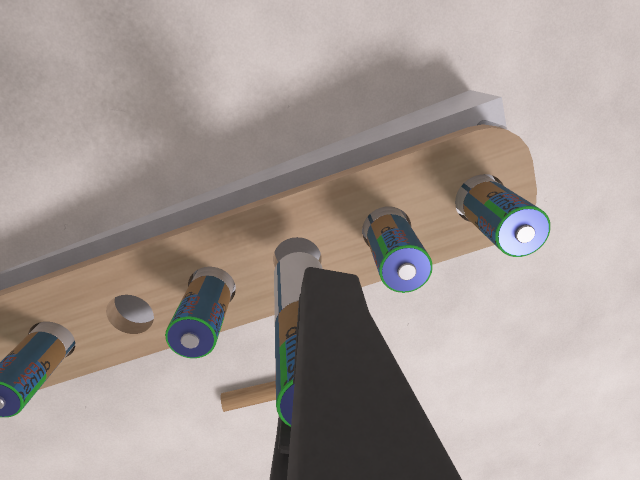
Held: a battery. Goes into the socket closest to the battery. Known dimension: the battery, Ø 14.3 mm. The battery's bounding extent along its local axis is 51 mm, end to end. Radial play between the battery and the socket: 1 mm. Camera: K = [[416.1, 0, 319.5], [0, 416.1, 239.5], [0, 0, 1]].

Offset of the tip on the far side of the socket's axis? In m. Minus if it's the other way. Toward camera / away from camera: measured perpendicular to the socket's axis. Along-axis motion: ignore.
-0.005
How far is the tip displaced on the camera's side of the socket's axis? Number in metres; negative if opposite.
0.005
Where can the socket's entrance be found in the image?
(297, 259)
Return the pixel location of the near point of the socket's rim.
(298, 237)
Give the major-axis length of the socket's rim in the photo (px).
48
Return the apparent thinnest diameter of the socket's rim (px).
43
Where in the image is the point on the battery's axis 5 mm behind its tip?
(299, 282)
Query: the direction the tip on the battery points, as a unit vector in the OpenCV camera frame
[-0.11, -0.40, 0.91]
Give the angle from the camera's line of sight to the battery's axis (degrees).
28
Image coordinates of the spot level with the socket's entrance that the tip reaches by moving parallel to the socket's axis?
(299, 246)
